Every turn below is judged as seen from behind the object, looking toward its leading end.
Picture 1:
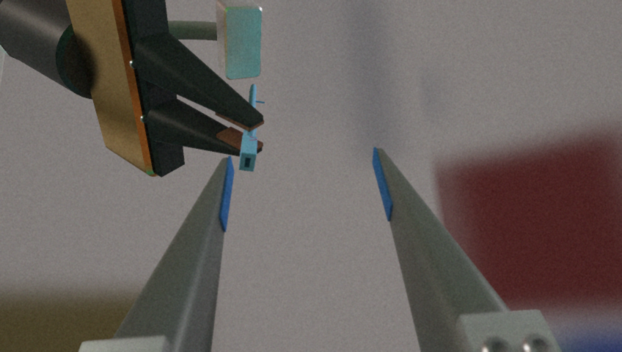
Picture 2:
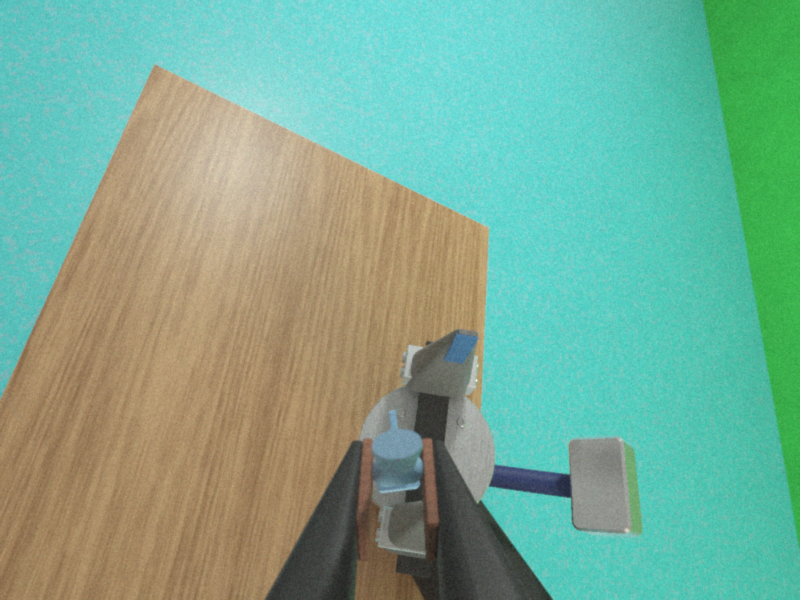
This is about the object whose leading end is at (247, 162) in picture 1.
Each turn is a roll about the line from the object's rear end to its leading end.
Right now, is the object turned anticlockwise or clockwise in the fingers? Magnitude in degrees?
7° anticlockwise
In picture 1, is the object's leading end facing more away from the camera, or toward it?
toward
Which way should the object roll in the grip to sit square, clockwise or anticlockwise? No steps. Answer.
clockwise
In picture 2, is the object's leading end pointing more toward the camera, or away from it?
away
